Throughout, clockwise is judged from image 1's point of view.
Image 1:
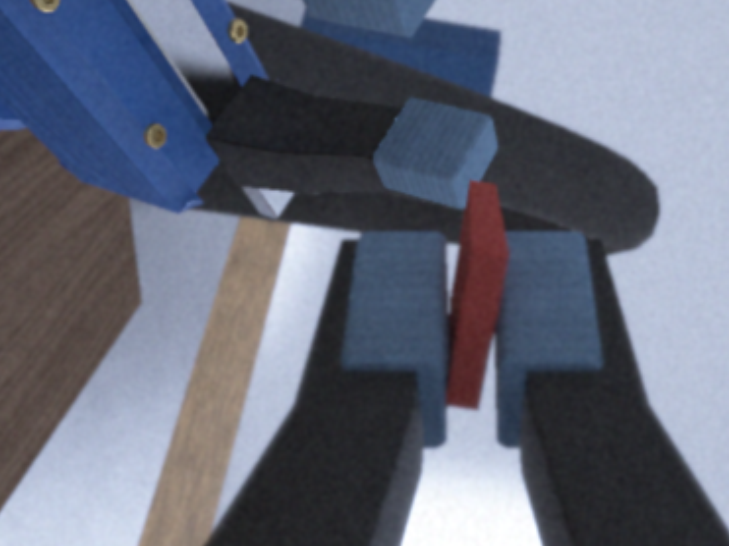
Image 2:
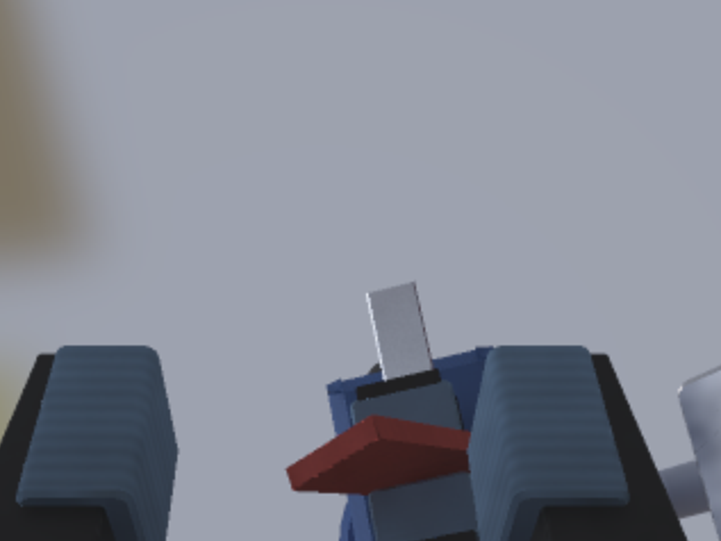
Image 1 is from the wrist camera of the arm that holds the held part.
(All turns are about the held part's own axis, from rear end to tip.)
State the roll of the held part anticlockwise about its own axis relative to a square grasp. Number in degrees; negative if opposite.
-9.6
